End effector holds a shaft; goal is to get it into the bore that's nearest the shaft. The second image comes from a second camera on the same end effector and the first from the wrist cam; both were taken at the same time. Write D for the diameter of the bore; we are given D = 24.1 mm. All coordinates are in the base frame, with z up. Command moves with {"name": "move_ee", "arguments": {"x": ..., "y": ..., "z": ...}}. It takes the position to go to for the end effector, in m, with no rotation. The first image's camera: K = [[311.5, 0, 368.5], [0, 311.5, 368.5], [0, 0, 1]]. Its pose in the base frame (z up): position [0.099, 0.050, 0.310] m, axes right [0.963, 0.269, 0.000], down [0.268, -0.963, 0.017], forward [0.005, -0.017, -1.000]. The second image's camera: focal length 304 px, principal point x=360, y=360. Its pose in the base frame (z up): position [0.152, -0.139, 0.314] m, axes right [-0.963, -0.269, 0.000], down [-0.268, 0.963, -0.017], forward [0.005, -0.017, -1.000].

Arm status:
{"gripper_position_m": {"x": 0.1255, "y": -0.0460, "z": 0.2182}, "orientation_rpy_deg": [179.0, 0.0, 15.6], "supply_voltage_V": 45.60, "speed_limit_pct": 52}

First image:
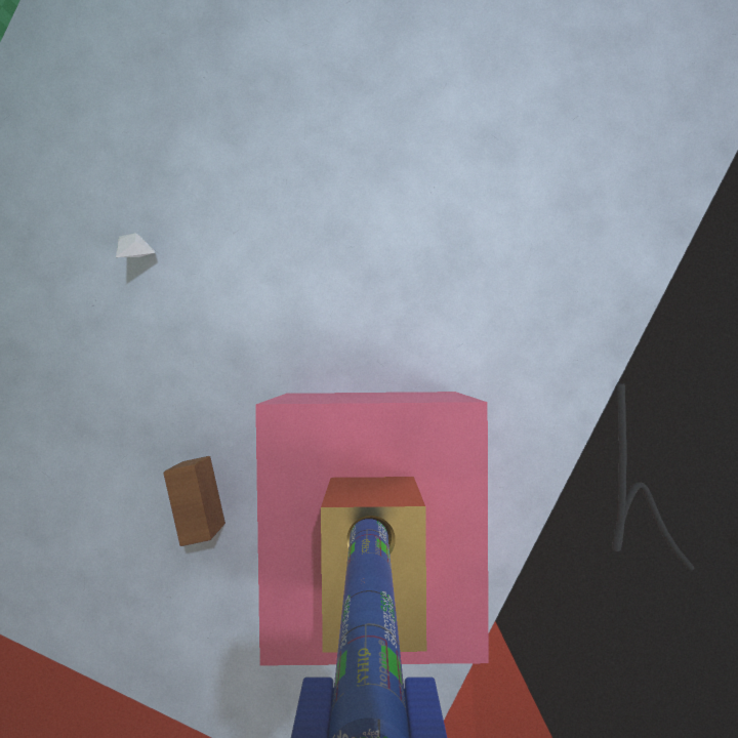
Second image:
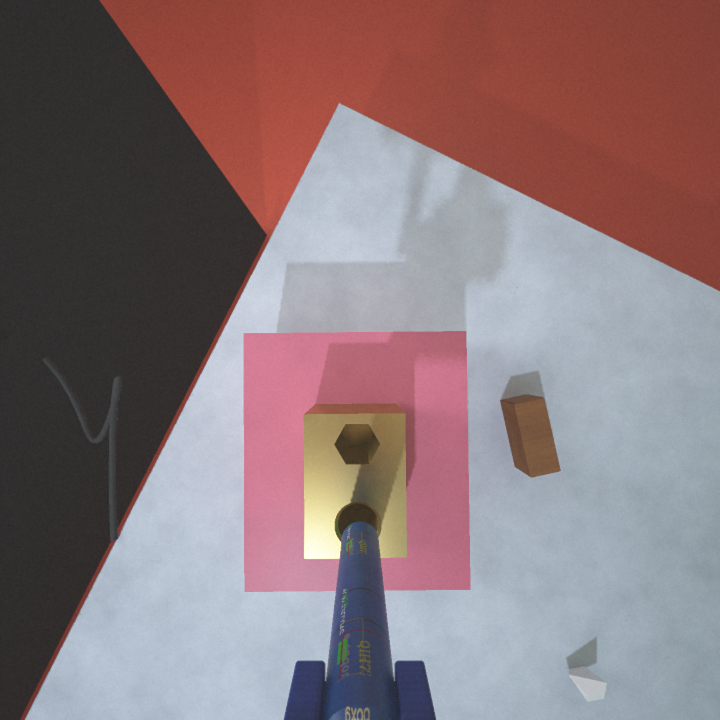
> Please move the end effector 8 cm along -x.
{"name": "move_ee", "arguments": {"x": 0.0455, "y": -0.0460, "z": 0.2182}}
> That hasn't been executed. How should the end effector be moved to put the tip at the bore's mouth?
{"name": "move_ee", "arguments": {"x": 0.1281, "y": -0.0505, "z": 0.2131}}
